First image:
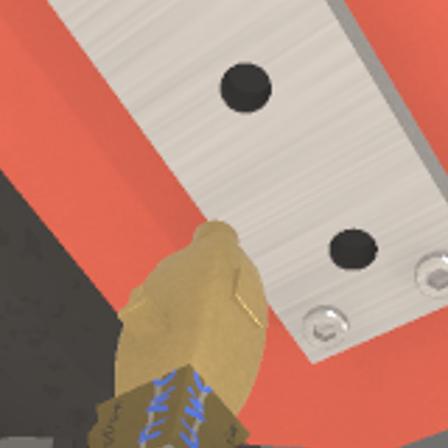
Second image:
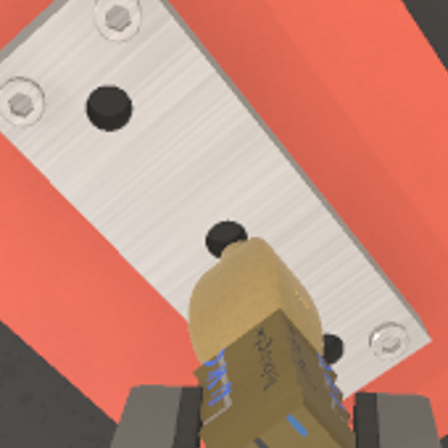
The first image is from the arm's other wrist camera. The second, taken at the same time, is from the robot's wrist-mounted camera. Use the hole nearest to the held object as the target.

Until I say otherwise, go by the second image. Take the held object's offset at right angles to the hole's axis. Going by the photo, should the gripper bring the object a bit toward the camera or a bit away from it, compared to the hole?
A bit away from the camera, 8 mm.
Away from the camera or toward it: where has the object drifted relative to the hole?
Toward it
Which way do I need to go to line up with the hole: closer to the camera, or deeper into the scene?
Deeper into the scene.
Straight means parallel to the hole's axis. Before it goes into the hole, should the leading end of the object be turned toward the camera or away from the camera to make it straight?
toward
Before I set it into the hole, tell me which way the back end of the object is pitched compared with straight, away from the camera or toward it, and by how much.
Toward the camera by 5°
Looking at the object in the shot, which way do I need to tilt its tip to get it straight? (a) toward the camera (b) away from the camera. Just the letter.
a
